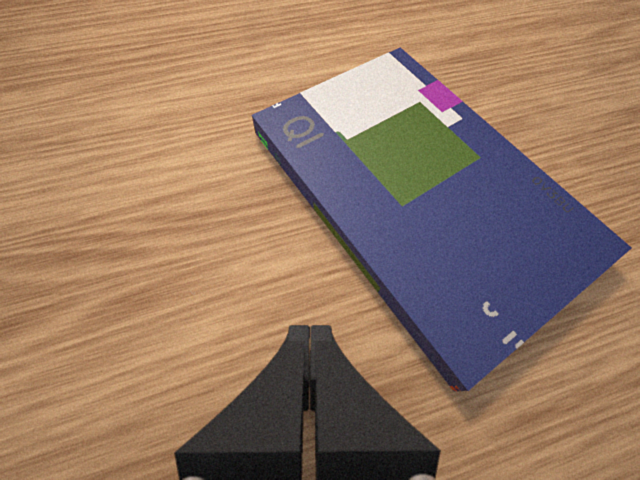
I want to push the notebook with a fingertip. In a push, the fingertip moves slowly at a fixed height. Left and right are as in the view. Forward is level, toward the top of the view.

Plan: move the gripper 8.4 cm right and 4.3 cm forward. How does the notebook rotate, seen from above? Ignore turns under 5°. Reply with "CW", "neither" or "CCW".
CCW

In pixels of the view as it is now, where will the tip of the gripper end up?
[526, 225]

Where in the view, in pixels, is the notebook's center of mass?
[421, 184]
